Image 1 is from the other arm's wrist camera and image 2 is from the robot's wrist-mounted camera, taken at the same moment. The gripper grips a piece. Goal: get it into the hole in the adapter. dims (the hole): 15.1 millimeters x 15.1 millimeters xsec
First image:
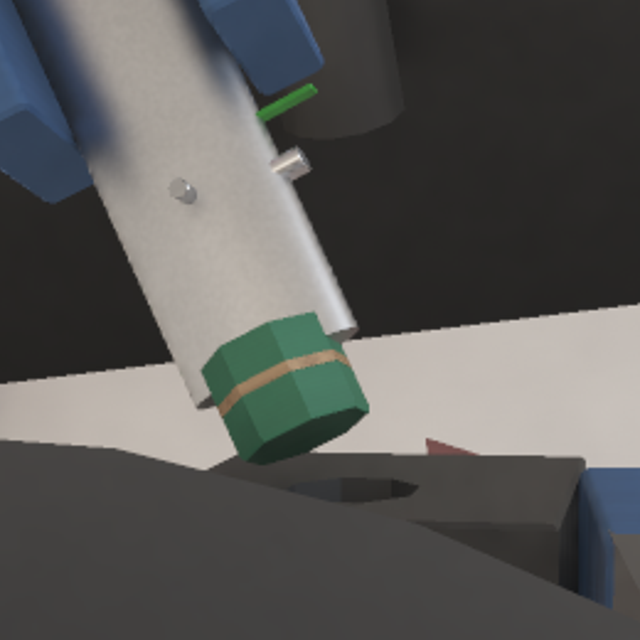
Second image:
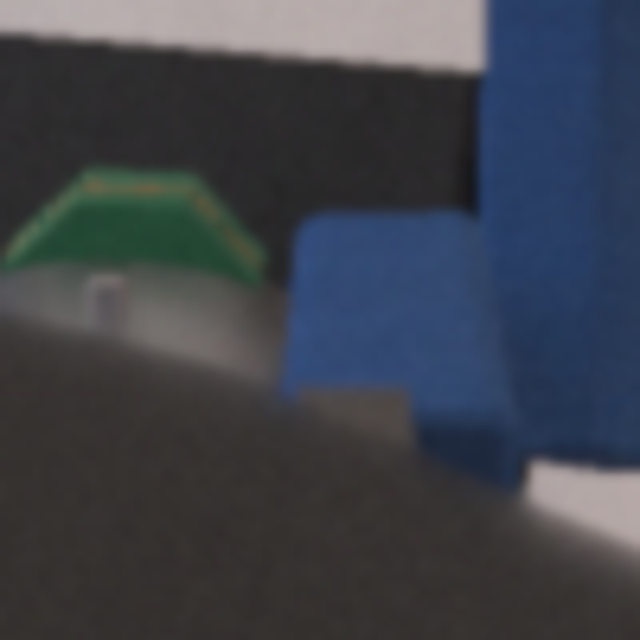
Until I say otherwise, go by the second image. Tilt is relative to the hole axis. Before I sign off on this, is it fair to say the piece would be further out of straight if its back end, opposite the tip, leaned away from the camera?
No

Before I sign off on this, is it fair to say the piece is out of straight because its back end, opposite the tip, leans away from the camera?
No

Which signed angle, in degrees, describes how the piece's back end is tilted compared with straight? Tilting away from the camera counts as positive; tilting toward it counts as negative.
-27.7°

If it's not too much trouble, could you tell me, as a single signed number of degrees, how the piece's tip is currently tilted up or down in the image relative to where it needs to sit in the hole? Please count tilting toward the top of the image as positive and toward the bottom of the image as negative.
+12.6°

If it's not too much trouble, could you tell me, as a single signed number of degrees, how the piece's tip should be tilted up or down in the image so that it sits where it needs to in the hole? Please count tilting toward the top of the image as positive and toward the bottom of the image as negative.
-12.6°

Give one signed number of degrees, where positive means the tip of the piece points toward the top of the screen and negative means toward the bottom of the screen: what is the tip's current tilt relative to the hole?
12.6

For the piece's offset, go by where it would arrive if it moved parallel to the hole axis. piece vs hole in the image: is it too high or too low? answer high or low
high

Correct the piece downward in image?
Yes

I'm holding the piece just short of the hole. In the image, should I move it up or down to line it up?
down

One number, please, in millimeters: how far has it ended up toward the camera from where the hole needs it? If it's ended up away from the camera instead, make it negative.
+4.5 mm
